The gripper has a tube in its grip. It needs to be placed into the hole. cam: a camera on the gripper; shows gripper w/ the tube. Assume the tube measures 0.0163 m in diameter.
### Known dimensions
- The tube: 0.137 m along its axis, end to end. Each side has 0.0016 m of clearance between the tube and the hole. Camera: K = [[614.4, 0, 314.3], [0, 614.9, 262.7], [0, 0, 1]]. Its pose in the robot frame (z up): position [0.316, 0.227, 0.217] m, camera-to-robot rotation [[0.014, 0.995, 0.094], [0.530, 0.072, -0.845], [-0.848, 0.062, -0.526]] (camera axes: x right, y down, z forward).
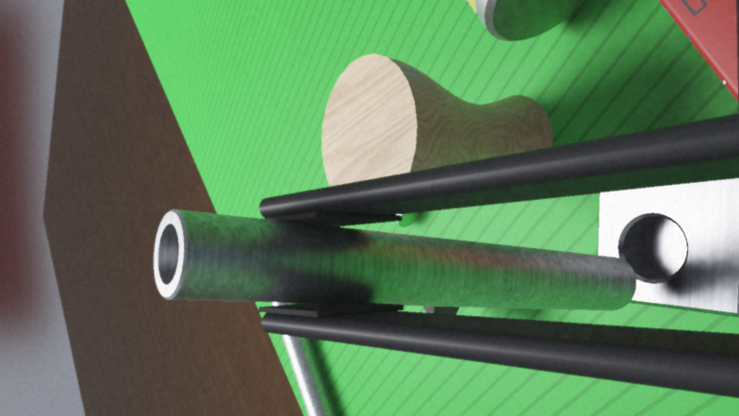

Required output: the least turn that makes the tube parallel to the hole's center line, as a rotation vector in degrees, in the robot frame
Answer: [1, 7, 0]
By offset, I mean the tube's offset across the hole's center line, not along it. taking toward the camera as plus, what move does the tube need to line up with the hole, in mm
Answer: +6.1 mm
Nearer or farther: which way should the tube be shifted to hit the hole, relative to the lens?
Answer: Nearer
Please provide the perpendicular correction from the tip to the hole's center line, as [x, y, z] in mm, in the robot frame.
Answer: [-10.1, 4.3, 0.0]
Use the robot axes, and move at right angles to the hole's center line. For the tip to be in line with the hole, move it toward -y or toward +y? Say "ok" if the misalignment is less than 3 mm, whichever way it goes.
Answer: +y
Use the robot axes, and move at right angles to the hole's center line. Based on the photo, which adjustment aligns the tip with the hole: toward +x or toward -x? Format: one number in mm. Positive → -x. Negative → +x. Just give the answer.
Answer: 10.1
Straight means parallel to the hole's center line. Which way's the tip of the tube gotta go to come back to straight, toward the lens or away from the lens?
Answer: Toward
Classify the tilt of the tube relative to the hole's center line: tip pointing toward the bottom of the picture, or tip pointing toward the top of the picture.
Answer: down
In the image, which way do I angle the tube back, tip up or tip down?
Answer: Tip up
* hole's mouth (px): [651, 248]
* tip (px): [610, 283]
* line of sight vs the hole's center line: 29.5 degrees
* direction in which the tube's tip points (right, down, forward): [0.84, 0.06, 0.54]
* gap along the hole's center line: 13.6 mm
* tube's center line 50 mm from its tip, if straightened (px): [494, 299]
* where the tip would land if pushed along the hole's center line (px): [636, 280]
